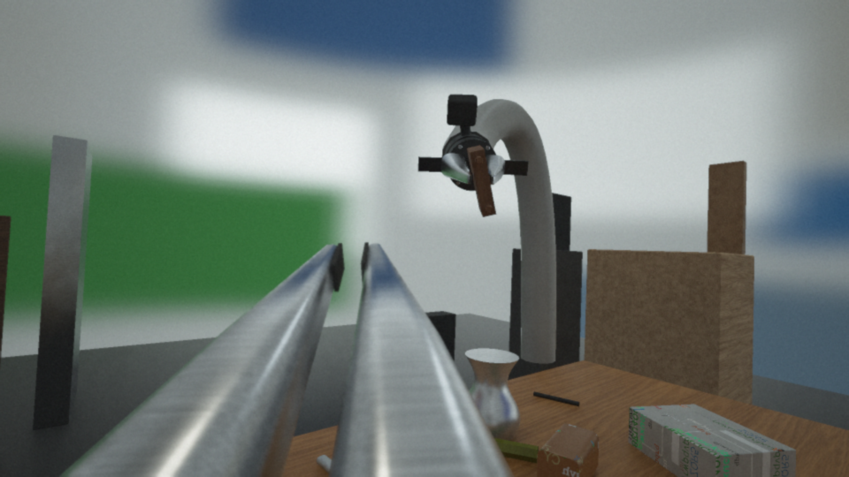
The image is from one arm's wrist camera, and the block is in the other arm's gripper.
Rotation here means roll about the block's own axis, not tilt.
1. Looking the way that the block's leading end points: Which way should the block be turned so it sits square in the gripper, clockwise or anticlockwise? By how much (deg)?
15° anticlockwise
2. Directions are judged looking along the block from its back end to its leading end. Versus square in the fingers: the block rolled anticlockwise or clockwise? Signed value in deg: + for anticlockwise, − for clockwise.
-15
